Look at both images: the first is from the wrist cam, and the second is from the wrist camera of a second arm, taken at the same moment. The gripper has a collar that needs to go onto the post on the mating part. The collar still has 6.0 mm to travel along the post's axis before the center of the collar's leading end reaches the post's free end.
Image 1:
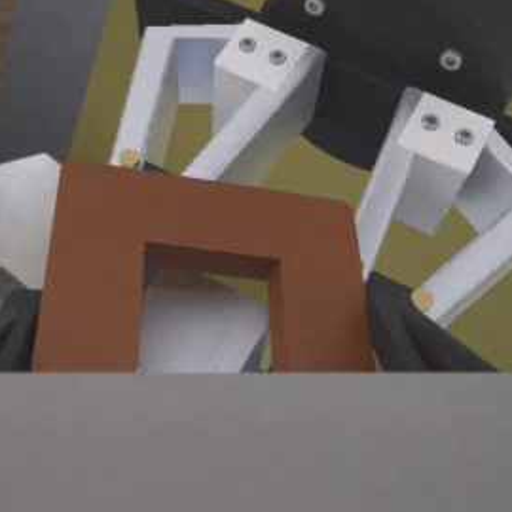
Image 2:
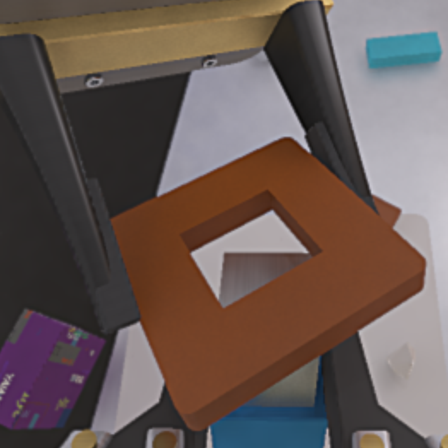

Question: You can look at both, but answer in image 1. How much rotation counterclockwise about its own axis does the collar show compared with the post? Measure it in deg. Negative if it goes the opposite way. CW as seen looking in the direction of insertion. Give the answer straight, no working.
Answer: 30

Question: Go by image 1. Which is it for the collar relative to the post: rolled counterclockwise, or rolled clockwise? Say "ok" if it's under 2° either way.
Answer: Counterclockwise

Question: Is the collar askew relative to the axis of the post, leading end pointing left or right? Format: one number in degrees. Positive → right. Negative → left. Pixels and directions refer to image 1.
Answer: -10

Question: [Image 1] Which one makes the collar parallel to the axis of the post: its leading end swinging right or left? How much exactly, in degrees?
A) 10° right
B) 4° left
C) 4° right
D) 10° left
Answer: A

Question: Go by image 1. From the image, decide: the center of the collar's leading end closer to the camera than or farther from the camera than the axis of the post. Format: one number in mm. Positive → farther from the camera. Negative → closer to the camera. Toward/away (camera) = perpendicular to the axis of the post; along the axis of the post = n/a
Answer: -3.3

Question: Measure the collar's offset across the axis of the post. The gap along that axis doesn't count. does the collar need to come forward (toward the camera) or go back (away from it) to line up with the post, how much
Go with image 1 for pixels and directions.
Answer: back, 3.3 mm

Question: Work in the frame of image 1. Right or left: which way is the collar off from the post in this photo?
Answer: It's off to the right.
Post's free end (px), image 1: x=190, y=329
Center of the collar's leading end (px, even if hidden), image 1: x=203, y=331
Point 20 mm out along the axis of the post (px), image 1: x=195, y=269
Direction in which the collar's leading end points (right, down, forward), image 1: [-0.23, 0.51, 0.83]
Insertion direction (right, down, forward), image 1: [-0.06, 0.52, 0.85]
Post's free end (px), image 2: x=269, y=288
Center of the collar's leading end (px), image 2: x=253, y=263
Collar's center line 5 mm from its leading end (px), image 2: x=249, y=249
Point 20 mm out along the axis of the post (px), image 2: x=269, y=223
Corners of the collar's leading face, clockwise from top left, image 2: x=109, y=244, x=292, y=154, x=430, y=286, x=192, y=437
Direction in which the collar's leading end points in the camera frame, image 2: [0.15, 0.74, 0.66]
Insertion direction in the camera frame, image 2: [0.00, 0.80, 0.60]
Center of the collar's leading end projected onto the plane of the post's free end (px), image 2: x=254, y=281
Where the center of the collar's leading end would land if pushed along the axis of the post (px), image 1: x=202, y=347
